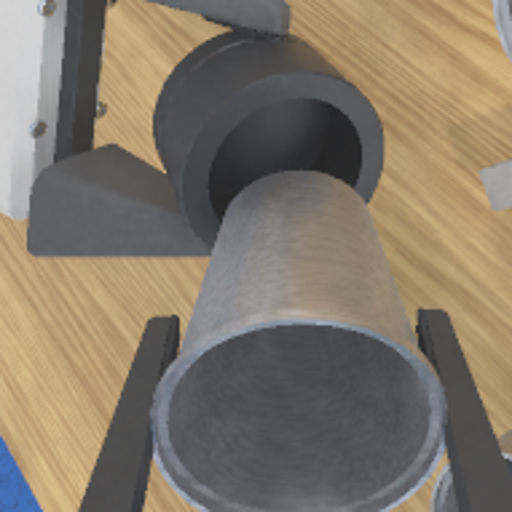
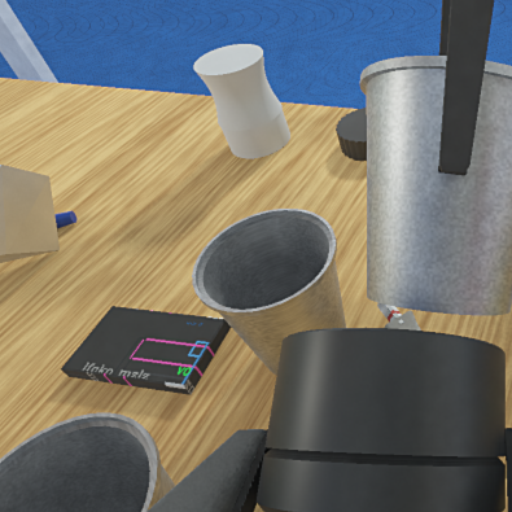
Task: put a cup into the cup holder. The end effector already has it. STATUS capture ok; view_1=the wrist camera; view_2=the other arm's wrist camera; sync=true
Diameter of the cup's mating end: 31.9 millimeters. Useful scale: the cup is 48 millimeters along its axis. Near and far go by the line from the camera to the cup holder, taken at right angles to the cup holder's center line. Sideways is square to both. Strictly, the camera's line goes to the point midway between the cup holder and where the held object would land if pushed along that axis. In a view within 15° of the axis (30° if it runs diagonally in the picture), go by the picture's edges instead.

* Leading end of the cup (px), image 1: (297, 234)
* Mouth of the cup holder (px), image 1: (288, 172)
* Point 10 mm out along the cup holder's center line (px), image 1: (305, 196)
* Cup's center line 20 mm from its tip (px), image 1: (298, 302)
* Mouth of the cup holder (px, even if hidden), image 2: (395, 349)
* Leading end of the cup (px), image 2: (438, 303)
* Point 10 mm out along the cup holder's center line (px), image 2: (399, 303)
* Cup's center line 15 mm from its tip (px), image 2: (445, 236)
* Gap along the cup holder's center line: 10.3 mm
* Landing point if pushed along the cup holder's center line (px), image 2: (436, 349)
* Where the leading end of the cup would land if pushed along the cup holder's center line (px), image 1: (281, 208)
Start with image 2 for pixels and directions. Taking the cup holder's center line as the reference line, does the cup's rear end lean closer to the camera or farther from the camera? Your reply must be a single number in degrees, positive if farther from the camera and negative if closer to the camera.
-20.3
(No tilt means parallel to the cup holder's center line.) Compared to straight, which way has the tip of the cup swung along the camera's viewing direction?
Away from the camera
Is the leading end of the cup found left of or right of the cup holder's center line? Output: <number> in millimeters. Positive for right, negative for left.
8.9
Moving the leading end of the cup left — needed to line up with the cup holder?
Yes
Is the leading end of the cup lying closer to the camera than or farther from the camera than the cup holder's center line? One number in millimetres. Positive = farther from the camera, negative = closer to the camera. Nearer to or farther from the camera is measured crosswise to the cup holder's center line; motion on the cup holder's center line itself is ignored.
-1.6
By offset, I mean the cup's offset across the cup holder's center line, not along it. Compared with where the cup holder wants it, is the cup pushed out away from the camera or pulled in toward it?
Pulled in
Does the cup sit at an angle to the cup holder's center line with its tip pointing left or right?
Left
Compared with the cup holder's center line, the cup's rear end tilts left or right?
Right
